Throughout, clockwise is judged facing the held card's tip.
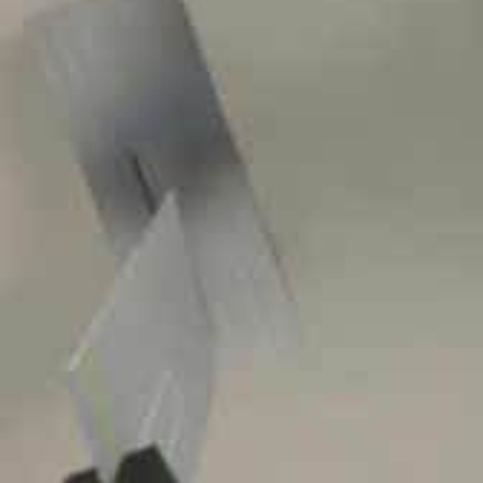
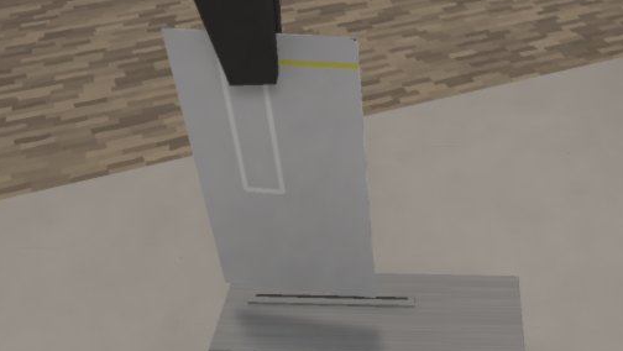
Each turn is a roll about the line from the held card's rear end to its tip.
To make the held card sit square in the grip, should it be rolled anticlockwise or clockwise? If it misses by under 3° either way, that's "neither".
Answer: Clockwise
